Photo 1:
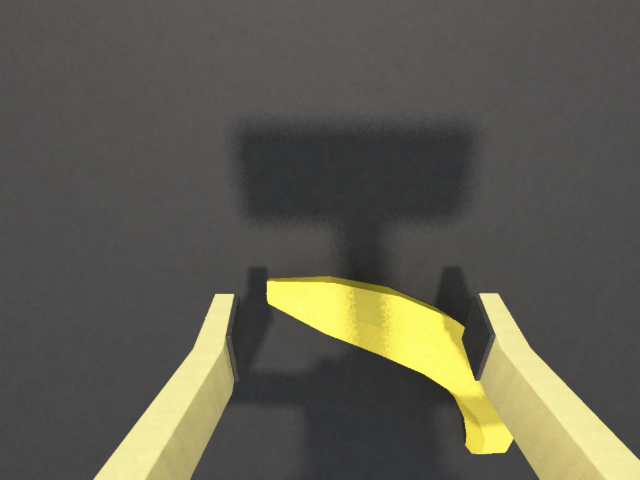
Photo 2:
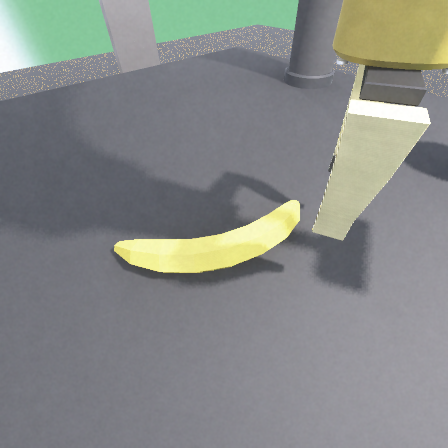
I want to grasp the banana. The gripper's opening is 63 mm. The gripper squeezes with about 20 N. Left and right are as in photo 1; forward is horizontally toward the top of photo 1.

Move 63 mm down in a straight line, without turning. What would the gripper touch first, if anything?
The table
